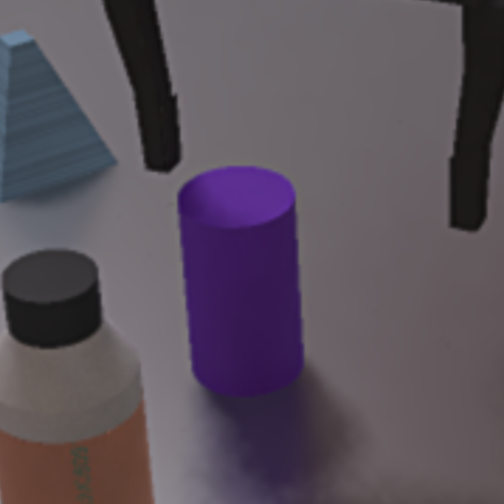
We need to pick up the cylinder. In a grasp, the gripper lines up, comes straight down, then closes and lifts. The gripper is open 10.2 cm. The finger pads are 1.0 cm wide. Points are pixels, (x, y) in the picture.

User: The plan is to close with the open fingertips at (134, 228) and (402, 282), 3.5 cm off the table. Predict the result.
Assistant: It slips out as the fingers close.
